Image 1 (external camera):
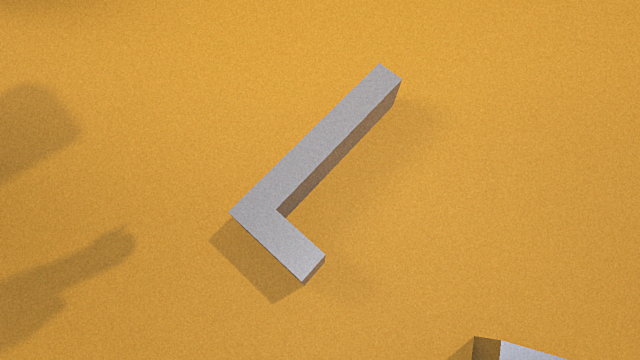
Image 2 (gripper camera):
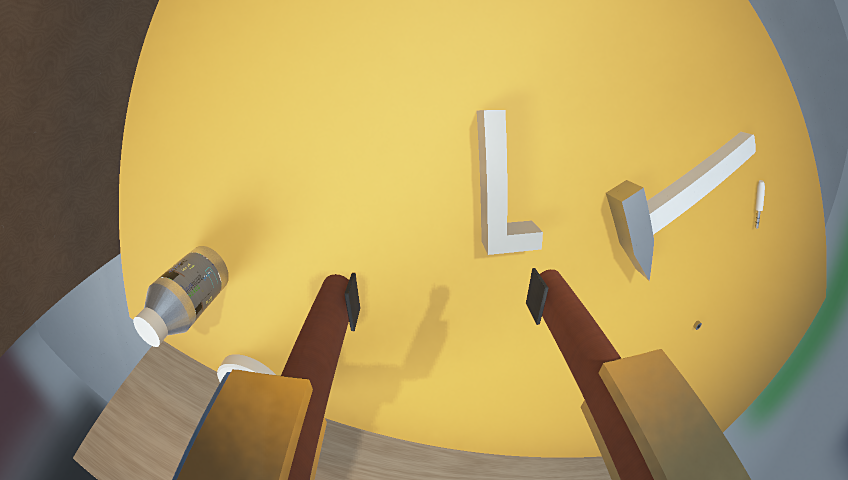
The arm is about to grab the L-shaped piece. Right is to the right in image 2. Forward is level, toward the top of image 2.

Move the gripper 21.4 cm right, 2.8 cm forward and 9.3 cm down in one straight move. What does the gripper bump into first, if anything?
Nothing

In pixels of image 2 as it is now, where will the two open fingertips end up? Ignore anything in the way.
[655, 183] and [701, 188]

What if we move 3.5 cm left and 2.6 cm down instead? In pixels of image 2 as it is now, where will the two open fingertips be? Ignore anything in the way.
[297, 259] and [438, 258]

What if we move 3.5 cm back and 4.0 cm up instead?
[355, 430] and [539, 421]

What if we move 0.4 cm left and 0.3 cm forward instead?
[346, 284] and [519, 280]

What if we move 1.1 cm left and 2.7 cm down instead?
[344, 258] and [487, 255]

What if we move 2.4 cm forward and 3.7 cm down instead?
[367, 202] and [509, 200]

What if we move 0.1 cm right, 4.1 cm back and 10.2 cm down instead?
[387, 261] and [477, 259]

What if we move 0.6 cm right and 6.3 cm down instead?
[386, 229] and [503, 227]

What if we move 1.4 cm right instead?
[394, 290] and [559, 284]
